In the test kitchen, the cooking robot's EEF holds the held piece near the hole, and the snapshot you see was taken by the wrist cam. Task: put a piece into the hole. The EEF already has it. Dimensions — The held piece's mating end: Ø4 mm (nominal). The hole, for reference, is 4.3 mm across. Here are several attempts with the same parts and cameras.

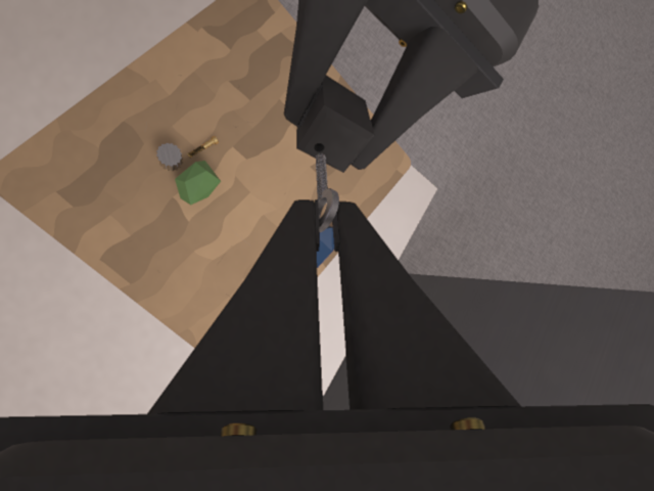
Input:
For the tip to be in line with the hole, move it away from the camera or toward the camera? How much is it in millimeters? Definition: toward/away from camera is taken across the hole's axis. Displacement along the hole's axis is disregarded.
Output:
away, 2.0 mm
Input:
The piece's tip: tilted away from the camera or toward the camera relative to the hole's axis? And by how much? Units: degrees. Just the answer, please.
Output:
0.0°
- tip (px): [320, 157]

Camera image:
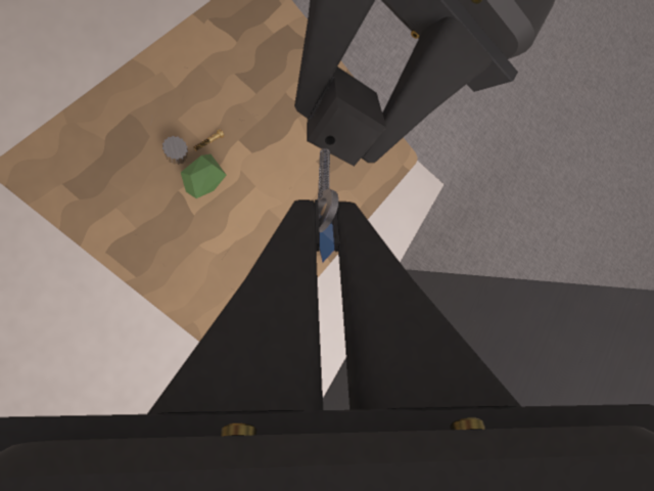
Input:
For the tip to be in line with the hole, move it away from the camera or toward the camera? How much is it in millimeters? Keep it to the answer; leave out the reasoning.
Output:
away, 1.7 mm
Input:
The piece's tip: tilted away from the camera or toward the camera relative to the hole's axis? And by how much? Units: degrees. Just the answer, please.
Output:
toward, 4.3°
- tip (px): [324, 152]

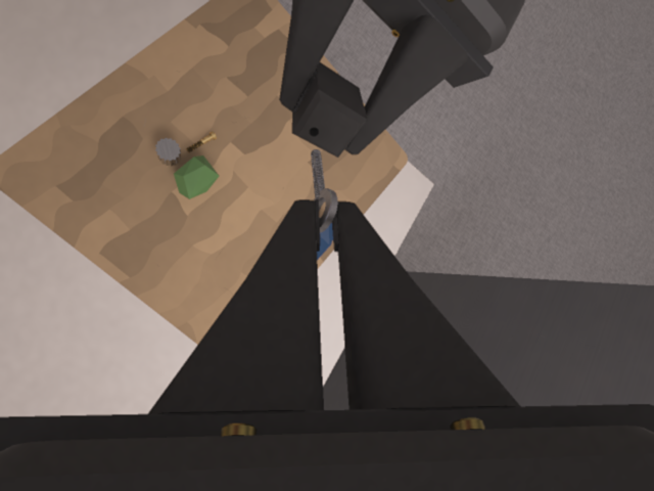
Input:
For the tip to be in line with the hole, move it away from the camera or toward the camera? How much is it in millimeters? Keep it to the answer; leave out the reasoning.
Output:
away, 2.3 mm
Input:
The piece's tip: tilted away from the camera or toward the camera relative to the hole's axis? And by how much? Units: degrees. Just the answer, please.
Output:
toward, 4.7°
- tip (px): [315, 153]

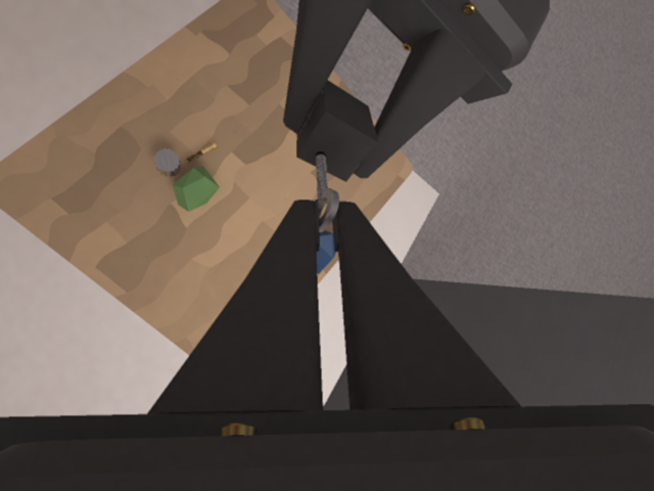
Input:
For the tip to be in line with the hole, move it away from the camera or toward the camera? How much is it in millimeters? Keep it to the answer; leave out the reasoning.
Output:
0.0 mm
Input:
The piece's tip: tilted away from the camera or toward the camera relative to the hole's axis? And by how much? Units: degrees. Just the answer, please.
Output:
0.0°
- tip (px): [320, 158]

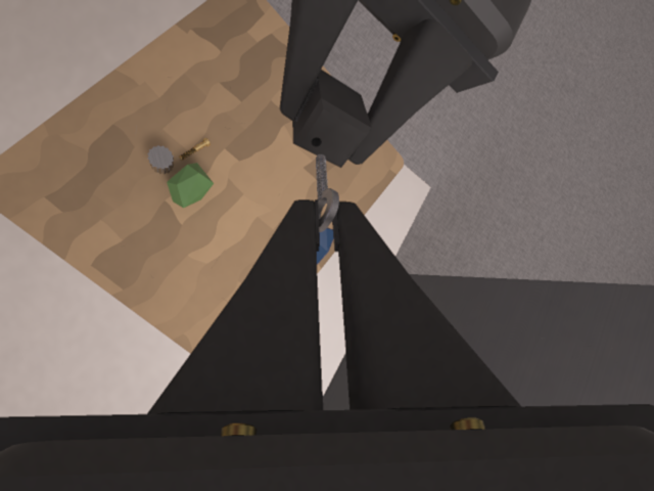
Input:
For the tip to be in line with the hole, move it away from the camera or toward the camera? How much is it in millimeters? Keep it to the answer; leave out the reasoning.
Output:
toward, 1.1 mm
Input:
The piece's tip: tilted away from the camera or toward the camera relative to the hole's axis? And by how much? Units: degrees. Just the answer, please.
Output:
away, 0.2°
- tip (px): [320, 158]

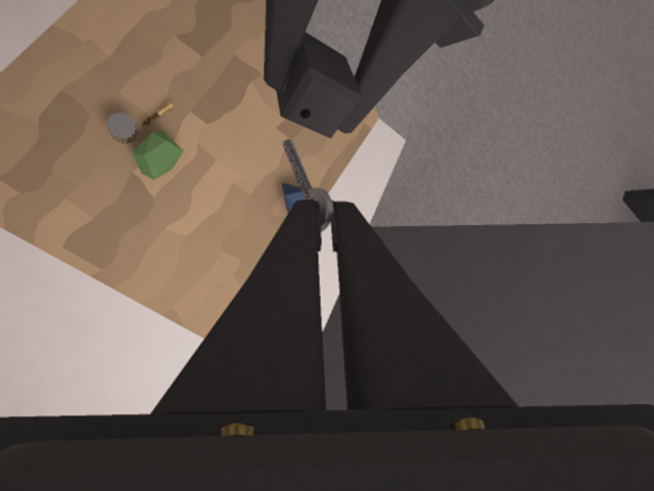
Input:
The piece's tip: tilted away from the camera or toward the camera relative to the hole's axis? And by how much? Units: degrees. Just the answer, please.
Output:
toward, 11.8°
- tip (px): [287, 142]
